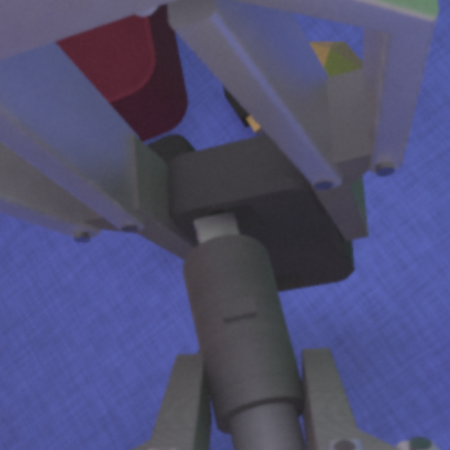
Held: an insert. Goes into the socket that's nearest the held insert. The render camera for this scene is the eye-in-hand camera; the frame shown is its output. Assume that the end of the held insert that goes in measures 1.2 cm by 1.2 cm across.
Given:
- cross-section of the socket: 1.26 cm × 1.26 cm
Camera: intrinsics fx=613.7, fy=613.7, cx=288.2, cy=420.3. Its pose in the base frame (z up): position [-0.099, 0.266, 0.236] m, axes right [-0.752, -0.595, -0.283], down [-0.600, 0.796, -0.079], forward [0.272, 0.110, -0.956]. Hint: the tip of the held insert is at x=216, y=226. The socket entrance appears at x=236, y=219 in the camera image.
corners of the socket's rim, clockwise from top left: x=206, y=212, x=249, y=203, x=264, y=225, x=224, y=233
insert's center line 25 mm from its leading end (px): x=235, y=304
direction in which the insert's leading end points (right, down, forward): [-0.24, -0.94, 0.24]
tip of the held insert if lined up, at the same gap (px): x=236, y=224
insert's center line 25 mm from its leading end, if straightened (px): x=219, y=309
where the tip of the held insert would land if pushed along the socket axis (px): x=216, y=221

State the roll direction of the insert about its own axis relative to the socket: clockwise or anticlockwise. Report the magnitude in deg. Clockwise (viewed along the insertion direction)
18° clockwise

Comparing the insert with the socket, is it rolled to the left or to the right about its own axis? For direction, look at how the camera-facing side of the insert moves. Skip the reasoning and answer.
right

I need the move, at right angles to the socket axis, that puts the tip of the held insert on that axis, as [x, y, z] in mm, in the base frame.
[-4.3, -3.9, -1.0]

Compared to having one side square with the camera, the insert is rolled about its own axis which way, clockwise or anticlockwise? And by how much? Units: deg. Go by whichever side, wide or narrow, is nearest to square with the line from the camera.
2° clockwise

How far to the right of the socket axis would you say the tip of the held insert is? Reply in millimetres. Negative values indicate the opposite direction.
-5.7

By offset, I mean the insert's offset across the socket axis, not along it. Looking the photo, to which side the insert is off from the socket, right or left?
Left

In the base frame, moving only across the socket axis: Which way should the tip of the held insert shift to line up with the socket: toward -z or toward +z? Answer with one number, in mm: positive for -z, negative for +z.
1.0

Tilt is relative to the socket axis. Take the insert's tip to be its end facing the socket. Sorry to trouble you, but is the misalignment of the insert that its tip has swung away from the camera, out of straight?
Yes

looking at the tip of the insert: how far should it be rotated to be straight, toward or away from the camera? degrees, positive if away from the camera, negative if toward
-4°

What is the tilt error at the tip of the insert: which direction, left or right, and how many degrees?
Left, 10°

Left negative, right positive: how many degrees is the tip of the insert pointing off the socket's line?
-10°

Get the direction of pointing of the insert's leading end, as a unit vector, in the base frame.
[0.81, -0.58, -0.09]
